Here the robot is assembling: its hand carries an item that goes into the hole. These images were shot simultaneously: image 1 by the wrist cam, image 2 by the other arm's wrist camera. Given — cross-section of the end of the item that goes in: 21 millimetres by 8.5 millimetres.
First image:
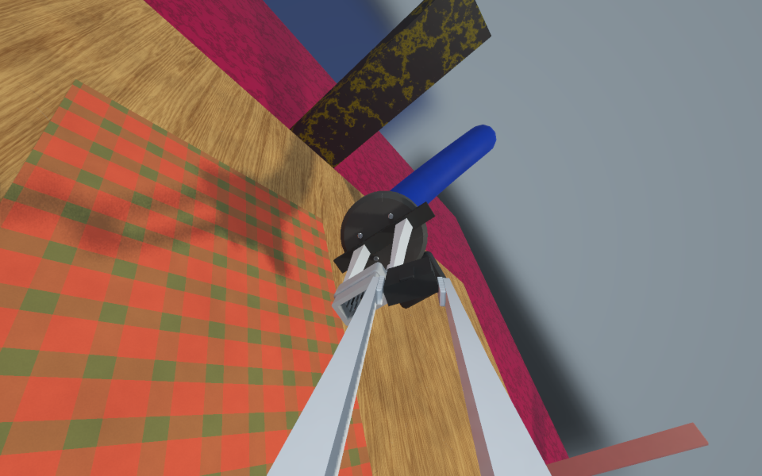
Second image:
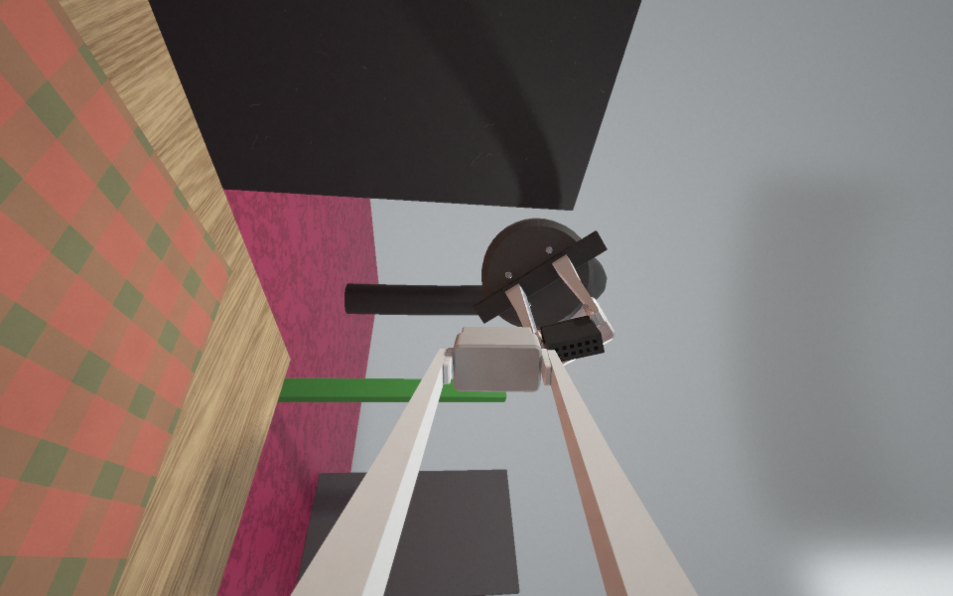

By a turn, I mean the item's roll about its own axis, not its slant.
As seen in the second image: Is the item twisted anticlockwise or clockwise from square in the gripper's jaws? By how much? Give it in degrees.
clockwise, 18.6°

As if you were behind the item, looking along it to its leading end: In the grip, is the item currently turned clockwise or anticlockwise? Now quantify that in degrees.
anticlockwise, 18.6°

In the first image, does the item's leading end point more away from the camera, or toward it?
away

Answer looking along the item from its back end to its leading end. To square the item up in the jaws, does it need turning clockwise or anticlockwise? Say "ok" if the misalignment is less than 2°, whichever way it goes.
clockwise

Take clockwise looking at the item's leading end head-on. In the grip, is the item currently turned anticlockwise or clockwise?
clockwise
